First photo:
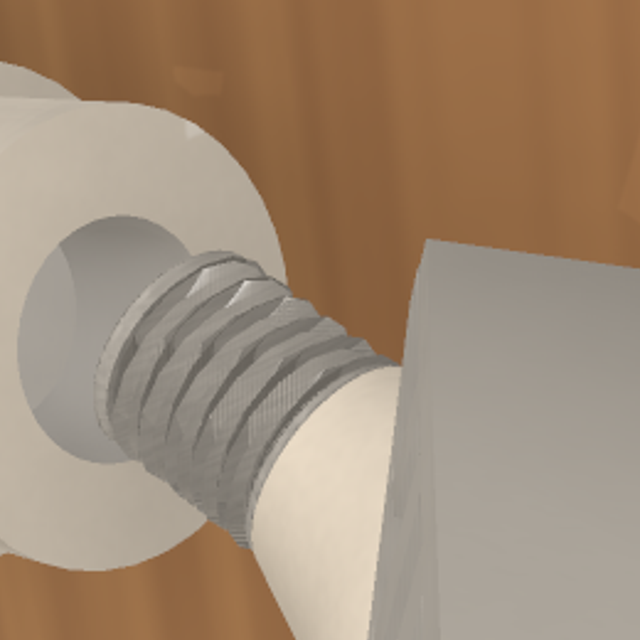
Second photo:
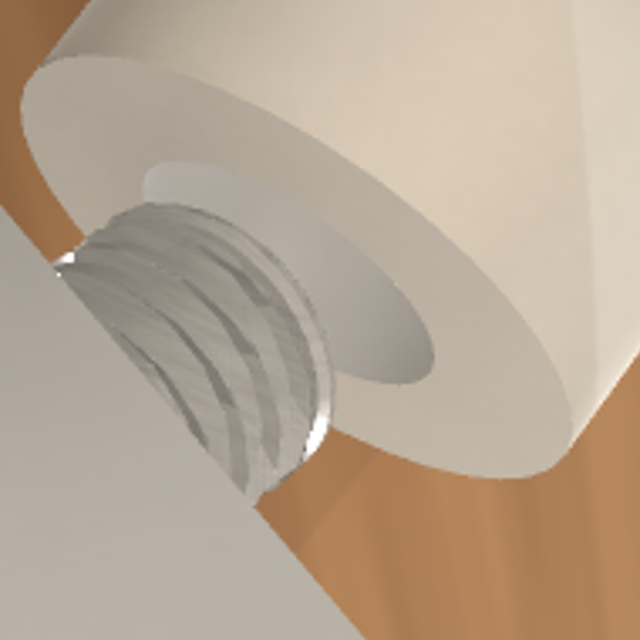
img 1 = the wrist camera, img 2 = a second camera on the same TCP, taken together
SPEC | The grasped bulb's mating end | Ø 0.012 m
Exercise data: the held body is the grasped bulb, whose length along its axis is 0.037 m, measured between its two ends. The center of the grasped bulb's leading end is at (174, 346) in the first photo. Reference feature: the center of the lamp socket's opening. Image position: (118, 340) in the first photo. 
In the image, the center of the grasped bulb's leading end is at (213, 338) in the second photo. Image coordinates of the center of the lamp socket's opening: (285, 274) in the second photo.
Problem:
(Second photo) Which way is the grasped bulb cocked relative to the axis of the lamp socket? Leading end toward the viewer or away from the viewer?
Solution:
away

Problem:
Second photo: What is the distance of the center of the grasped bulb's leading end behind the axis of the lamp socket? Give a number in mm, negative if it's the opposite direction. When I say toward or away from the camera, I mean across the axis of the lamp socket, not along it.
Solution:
0.2
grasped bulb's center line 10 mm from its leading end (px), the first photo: (311, 450)
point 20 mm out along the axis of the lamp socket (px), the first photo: (395, 388)
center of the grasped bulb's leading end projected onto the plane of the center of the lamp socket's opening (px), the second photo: (268, 265)
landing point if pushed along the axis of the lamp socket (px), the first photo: (130, 338)

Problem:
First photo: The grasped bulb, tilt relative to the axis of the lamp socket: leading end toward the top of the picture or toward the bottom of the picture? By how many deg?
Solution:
23° up

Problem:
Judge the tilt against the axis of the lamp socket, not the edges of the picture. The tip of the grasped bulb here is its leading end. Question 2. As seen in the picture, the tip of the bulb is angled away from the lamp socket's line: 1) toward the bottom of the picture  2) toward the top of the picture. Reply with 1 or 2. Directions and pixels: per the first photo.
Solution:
2
